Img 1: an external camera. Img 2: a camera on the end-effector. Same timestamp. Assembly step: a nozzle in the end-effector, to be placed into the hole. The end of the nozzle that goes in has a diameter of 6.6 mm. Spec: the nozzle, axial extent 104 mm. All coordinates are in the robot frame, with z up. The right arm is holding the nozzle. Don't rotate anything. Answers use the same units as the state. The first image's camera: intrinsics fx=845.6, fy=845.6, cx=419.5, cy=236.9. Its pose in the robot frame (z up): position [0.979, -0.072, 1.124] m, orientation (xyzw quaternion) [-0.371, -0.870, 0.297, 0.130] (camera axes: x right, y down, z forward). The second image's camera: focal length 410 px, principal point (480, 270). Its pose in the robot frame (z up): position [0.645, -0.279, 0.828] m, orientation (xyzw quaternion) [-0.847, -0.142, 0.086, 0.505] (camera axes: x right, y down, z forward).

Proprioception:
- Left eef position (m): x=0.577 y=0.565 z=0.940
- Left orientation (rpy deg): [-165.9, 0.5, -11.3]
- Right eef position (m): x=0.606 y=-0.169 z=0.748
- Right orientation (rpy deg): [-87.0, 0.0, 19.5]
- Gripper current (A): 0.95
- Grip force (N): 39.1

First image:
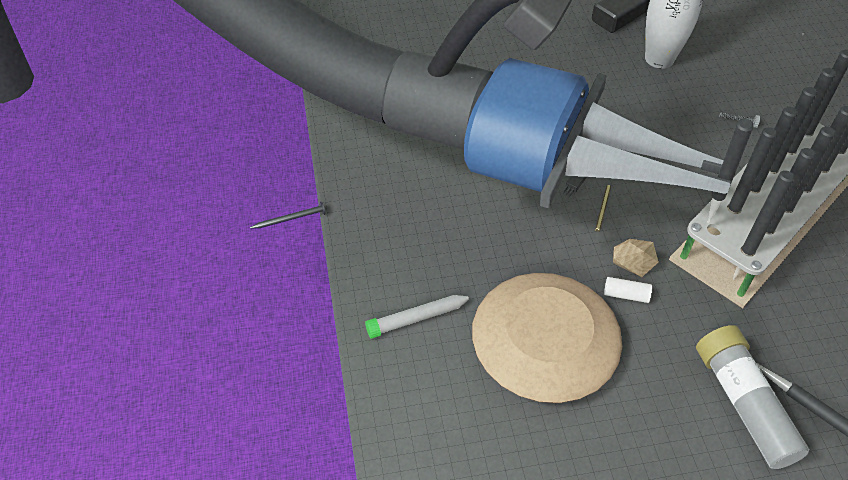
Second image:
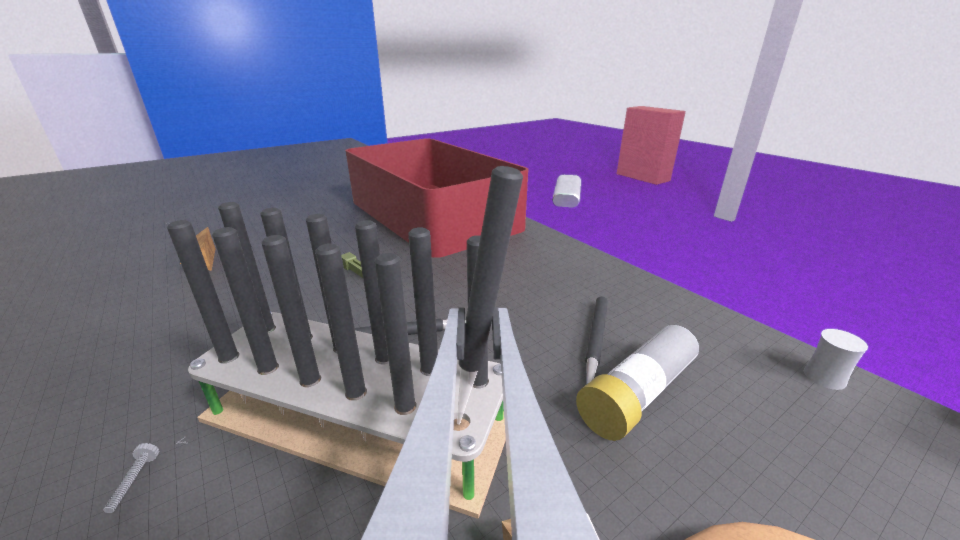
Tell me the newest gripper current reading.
0.95 A
